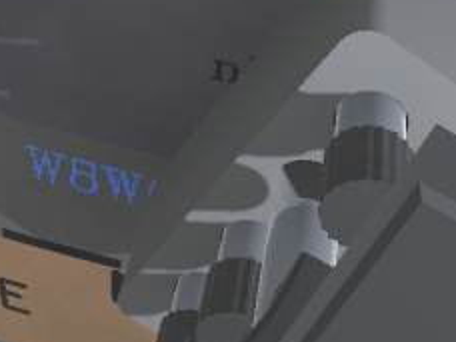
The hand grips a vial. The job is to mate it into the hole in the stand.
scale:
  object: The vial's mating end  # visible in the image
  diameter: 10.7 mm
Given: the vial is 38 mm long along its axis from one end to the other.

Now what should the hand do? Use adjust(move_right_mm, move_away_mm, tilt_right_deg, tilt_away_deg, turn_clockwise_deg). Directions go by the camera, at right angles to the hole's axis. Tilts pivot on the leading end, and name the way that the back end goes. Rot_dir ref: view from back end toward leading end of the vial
adjust(0.0, 0.1, 0, 0, 0)
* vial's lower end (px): [304, 221]
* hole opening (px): [307, 187]
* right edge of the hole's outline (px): [343, 192]
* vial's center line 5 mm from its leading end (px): [301, 243]
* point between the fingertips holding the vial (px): [282, 325]
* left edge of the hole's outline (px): [272, 181]
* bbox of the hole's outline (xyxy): [272, 159, 343, 213]
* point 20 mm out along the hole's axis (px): [298, 276]
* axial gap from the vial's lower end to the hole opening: 8.3 mm
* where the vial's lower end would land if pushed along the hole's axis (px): [308, 186]
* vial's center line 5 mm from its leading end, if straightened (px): [301, 243]
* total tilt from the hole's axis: 0°
